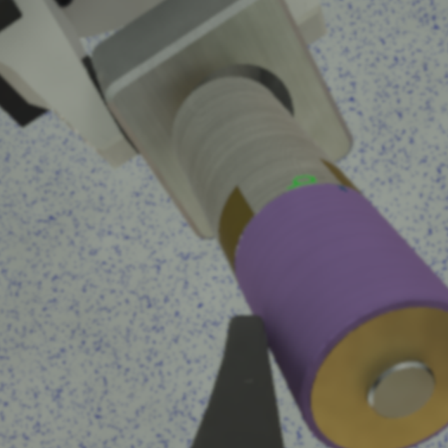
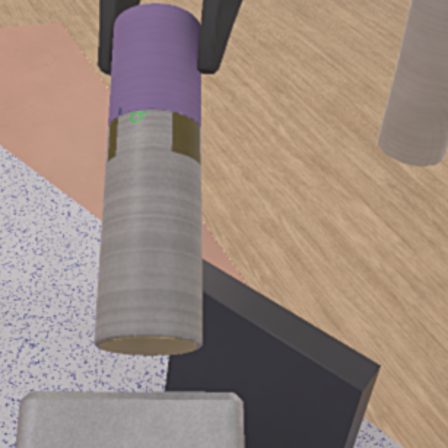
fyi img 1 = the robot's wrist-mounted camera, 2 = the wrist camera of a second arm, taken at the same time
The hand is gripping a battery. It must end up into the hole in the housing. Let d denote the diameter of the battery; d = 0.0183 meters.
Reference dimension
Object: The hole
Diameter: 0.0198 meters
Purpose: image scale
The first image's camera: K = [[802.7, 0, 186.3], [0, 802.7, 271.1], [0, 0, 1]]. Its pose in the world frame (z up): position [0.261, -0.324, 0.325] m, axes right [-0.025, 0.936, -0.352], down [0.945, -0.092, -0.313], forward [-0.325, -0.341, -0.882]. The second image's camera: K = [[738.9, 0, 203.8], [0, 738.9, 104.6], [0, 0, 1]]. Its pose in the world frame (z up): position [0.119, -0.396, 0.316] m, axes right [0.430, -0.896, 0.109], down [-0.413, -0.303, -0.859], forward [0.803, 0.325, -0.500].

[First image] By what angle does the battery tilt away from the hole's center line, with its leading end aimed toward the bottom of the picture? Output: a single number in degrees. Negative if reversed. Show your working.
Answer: Leading end at [227, 132]
50 mm back along its center line: [339, 297]
If it were straight, that would be at [339, 296]
The difference has a component of 0.8 px toward the bottom of the picture
At about 7.95 px/mm, that's 0.8 / 7.95 = 0.1 mm
Its rear end leans asin(0.1 / 50) = 0° that way
So: 0

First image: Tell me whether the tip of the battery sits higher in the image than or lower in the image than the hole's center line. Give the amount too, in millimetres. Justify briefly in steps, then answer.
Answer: Leading end at [227, 132], hole at [238, 121]
Gap along the axis ≈ 8.6 mm
Pushed straight in, it lands at [215, 114]
Its miss has a component of 9.0 px toward the top of the picture
Scale that way ≈ 5.66 px/mm
Offset = 9.0 / 5.66 = 1.6 mm
So: higher, 1.6 mm

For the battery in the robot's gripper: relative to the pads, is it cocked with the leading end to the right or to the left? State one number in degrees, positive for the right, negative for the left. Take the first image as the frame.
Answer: -13
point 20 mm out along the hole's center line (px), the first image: [271, 167]
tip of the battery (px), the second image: [148, 347]
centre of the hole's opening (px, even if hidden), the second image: [130, 404]
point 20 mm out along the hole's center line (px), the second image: [134, 284]
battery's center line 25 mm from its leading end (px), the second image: [152, 207]
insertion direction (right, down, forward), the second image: [0.01, 0.88, -0.47]
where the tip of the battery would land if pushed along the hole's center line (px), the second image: [146, 401]
